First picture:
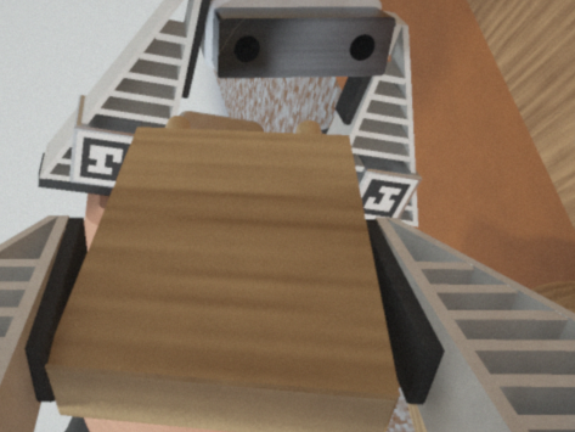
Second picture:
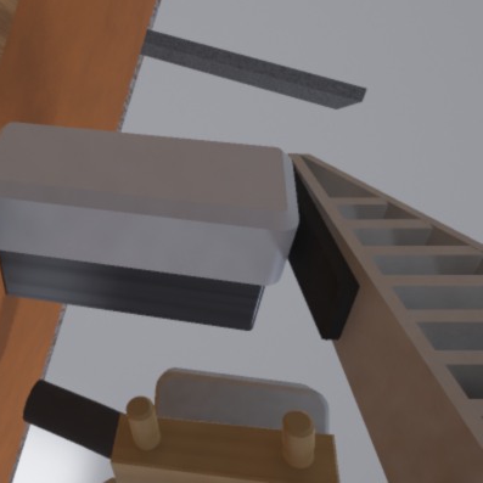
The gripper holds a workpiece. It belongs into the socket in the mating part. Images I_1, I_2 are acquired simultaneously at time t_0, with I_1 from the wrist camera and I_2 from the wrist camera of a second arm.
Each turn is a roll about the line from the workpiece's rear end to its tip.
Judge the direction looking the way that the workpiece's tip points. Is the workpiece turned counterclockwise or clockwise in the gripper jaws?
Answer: Counterclockwise
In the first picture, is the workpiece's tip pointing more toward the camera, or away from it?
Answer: Away
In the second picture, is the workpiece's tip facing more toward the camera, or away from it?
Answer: Toward
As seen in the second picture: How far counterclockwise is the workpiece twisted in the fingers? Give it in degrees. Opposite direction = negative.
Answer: -2
